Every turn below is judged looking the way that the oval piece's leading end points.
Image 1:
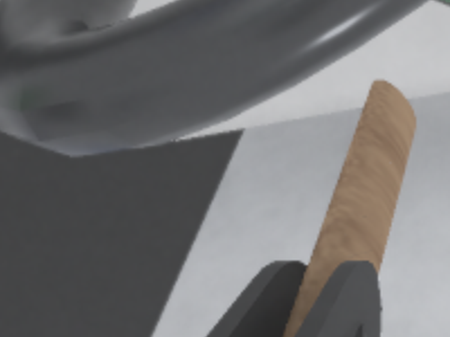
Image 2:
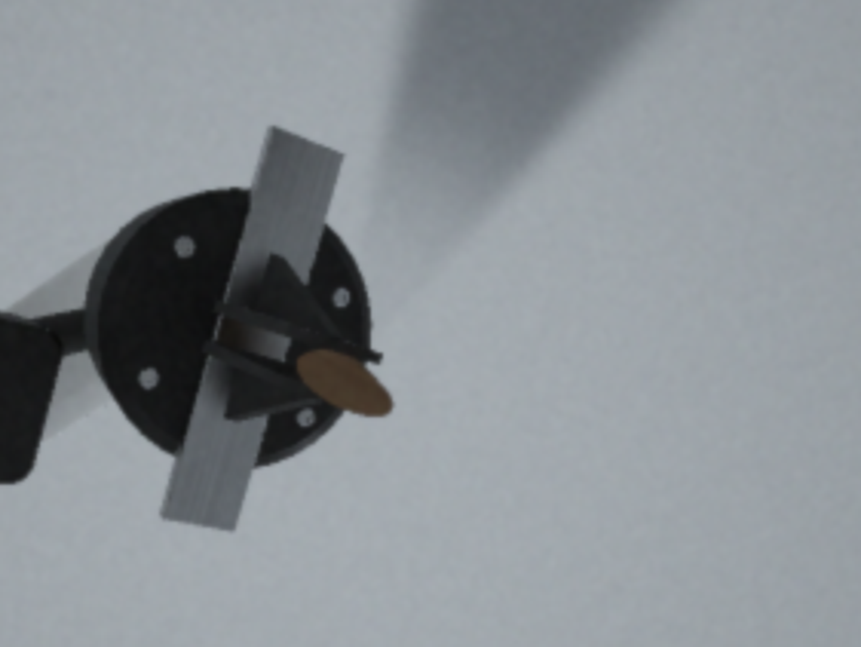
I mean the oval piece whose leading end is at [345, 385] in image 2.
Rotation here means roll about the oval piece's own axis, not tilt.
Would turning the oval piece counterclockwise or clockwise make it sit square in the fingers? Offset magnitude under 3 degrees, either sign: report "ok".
clockwise
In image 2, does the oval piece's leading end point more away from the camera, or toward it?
toward
